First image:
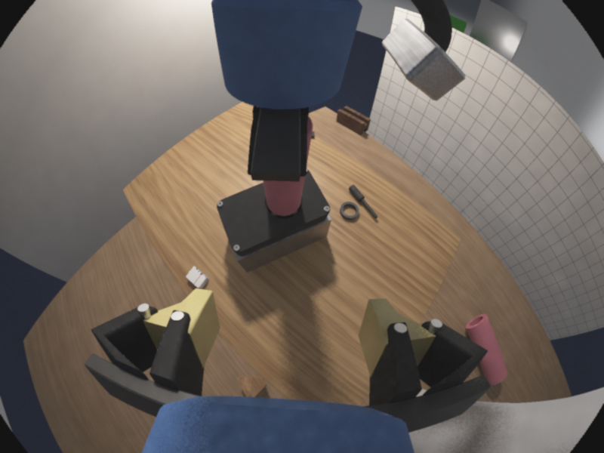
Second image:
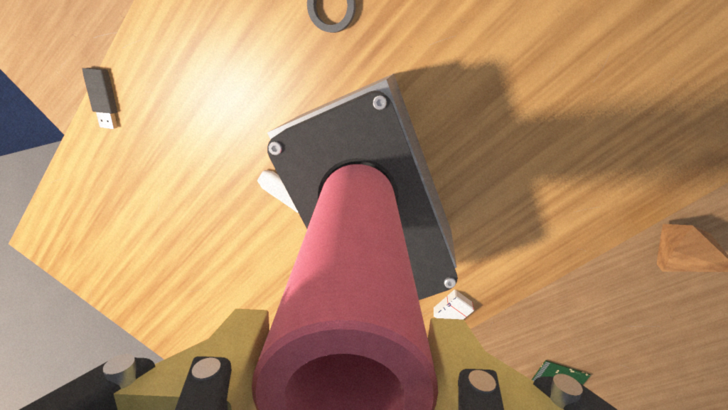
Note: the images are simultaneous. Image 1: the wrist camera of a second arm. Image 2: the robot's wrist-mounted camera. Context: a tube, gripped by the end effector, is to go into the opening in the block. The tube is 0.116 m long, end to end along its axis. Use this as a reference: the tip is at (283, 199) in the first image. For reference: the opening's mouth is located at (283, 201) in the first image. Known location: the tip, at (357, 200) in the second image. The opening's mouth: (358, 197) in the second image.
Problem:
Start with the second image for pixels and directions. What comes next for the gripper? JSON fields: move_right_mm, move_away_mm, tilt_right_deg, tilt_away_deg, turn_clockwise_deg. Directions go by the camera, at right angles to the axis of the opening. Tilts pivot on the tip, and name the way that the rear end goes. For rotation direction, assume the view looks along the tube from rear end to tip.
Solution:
{"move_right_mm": 0.1, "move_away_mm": 0.0, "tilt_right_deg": 0, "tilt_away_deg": 0, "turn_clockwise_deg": 0}
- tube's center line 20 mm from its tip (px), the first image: (283, 191)
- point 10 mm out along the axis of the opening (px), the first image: (283, 197)
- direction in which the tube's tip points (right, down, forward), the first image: [-0.06, 0.30, 0.95]
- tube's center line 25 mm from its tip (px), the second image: (356, 219)
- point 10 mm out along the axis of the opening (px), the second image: (357, 204)
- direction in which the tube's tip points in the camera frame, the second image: [0.01, -0.36, 0.93]
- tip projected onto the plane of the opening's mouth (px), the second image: (357, 197)
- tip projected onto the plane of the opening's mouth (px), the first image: (283, 201)
